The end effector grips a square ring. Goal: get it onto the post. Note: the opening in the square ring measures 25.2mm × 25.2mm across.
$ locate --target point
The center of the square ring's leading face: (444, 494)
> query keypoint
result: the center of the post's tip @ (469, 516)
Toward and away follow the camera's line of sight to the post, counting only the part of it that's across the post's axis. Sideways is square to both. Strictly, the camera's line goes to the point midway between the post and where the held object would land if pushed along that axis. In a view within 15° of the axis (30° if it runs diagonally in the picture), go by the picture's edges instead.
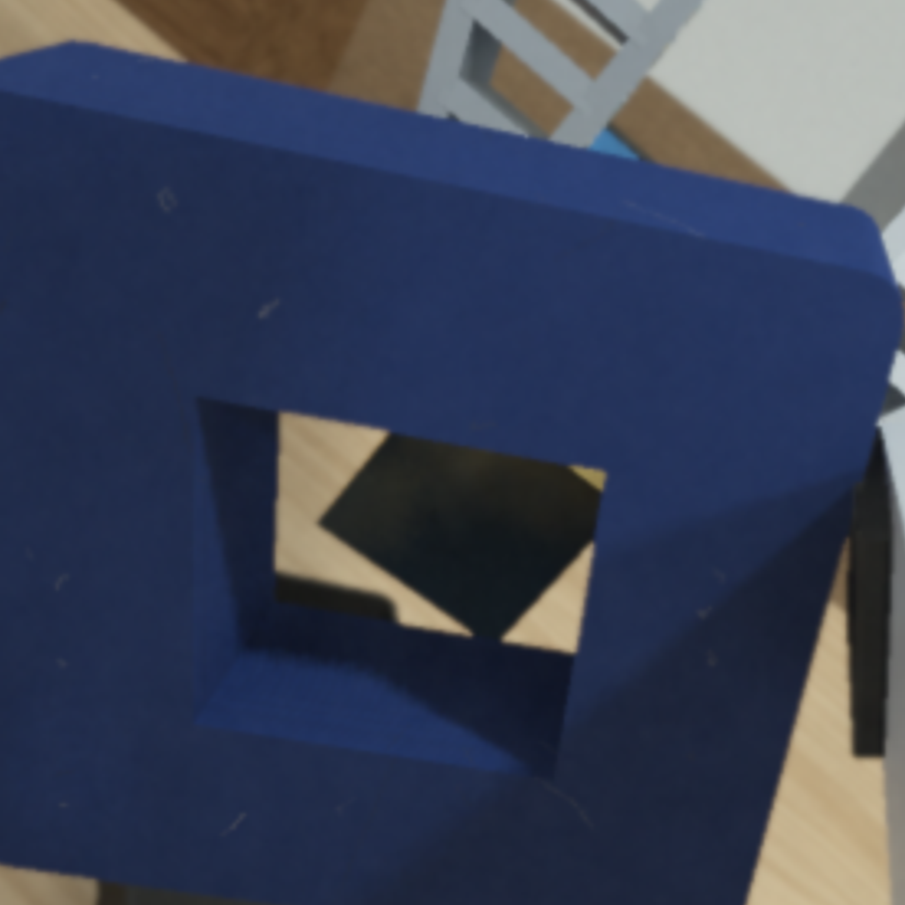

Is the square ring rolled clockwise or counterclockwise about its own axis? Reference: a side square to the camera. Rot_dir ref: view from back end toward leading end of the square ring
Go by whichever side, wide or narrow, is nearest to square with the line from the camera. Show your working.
Across its leading end, its midline runs from (60, 425) to (802, 559)
Square to the camera, that would run from (74, 321) to (764, 644)
So it's rolled about 17° counterclockwise
So: Counterclockwise

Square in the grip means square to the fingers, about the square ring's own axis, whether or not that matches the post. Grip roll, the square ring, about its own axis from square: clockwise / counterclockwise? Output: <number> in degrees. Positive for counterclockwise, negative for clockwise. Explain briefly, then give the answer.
Across its leading end, its midline runs from (60, 425) to (802, 559)
Square in the fingers, that would run from (73, 498) to (811, 490)
So it's rolled about 12° clockwise
So: -12

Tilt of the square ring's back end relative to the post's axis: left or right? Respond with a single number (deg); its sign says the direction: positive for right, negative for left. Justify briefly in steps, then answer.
Leading end at (444, 494)
10 mm back along its center line: (412, 557)
If it were straight, that would be at (408, 553)
The difference has a component of 5.7 px right
At about 14.49 px/mm, that's 5.7 / 14.49 = 0.4 mm
Its back end leans asin(0.4 / 10) = 2° that way, so its leading end points left
So: 2

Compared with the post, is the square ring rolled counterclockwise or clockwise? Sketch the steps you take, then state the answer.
Across its leading end, its midline runs from (60, 425) to (802, 559)
Matched to the post, that would run from (106, 256) to (724, 691)
So it's rolled about 29° counterclockwise
So: Counterclockwise

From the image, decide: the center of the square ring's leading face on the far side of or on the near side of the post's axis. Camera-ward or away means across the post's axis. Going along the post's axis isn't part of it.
Near side

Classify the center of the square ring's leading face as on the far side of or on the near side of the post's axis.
Near side

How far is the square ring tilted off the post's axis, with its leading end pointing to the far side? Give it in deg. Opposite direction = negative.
-1
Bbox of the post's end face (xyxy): [315, 368, 624, 649]
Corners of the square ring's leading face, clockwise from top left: (41, 30), (890, 213), (733, 827), (75, 726)
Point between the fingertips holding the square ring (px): (433, 521)
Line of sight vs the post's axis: 30 deg
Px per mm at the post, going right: 11.8
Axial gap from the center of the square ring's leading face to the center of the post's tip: 8.6 mm
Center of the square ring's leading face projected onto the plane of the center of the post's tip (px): (470, 451)
